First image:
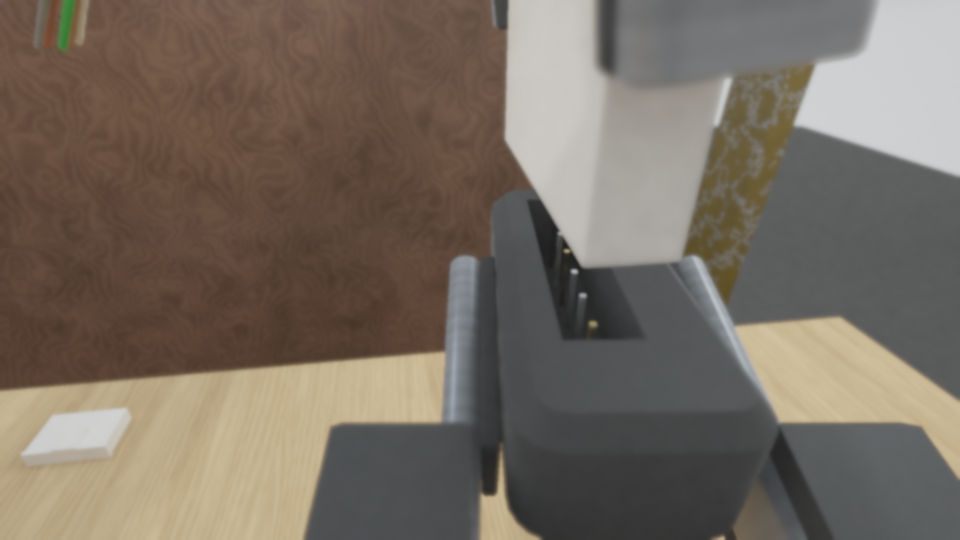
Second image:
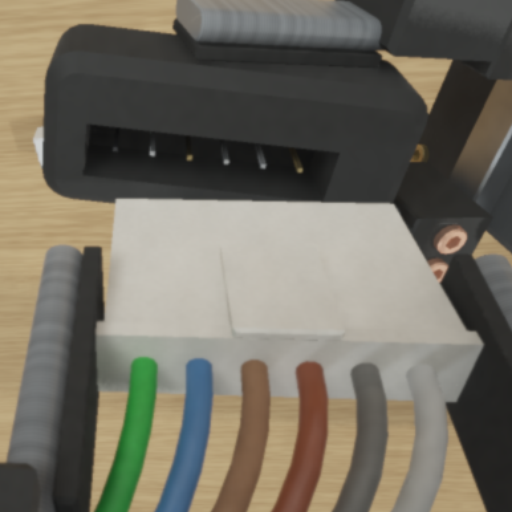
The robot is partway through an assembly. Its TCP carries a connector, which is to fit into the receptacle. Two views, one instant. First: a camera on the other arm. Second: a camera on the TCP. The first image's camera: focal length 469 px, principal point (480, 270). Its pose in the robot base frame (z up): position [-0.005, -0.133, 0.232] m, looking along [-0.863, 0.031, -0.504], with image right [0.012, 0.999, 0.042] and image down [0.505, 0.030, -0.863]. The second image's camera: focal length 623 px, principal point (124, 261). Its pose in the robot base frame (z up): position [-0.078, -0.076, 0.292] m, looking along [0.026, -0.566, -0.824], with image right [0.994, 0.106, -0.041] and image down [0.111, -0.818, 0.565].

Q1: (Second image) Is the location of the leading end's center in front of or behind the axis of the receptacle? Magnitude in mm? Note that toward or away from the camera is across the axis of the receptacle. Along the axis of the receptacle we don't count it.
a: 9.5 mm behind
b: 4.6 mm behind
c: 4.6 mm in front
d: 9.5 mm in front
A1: b

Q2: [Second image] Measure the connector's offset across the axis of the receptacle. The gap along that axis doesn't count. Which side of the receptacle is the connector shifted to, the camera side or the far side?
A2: The far side, 4.6 mm.

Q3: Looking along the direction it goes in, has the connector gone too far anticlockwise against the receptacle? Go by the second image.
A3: Yes

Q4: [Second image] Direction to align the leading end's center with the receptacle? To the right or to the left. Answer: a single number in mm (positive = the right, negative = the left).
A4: -4.4

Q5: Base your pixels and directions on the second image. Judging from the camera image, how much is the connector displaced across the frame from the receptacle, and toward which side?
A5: 4.4 mm toward the right

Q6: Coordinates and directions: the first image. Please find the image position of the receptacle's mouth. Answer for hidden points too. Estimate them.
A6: (571, 251)

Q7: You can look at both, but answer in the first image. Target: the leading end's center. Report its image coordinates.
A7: (567, 184)

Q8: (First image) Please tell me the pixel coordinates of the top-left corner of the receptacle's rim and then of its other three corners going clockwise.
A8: (526, 199), (577, 199), (646, 339), (562, 340)

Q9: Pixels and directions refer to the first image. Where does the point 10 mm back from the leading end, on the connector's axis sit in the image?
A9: (575, 97)

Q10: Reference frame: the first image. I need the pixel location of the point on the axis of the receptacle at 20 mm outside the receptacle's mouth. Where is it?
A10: (587, 106)

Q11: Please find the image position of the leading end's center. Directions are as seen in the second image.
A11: (249, 225)

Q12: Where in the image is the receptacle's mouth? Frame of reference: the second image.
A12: (208, 164)

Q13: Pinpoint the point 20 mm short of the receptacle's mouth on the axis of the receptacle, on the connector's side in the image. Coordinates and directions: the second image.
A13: (219, 236)

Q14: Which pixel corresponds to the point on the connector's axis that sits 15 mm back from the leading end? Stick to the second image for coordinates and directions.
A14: (264, 290)

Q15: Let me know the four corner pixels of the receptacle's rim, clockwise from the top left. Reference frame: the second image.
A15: (86, 123), (340, 152), (322, 202), (82, 175)

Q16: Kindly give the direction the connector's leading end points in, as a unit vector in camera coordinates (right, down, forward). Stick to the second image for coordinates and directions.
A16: [0.04, -0.60, 0.80]

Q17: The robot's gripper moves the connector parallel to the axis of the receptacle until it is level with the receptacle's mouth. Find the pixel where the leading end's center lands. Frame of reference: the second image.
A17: (240, 183)

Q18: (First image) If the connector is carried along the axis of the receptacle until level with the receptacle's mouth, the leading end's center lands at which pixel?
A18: (558, 272)

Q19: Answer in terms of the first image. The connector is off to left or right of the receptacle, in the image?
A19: Left

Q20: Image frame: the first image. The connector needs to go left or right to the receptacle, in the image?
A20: Right
